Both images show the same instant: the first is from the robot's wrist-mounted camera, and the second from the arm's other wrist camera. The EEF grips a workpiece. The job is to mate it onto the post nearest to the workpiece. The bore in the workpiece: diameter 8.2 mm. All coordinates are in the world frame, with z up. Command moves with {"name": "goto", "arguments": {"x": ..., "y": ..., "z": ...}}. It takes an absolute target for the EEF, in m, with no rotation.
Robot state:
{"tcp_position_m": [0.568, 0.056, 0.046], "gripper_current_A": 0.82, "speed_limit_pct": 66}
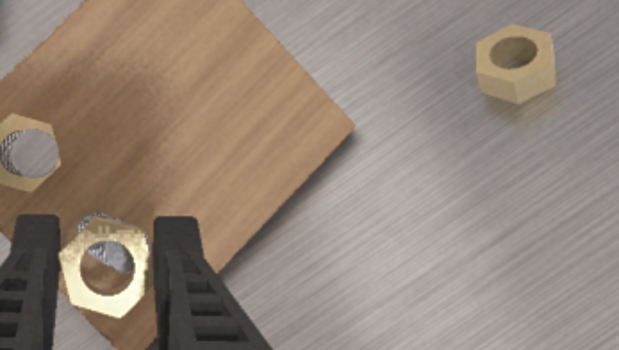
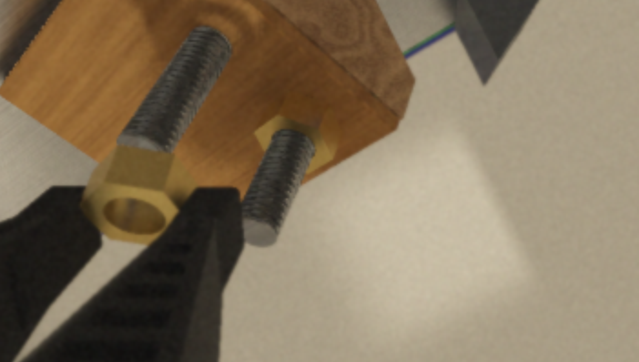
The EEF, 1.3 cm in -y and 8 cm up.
{"name": "goto", "arguments": {"x": 0.568, "y": 0.043, "z": 0.126}}
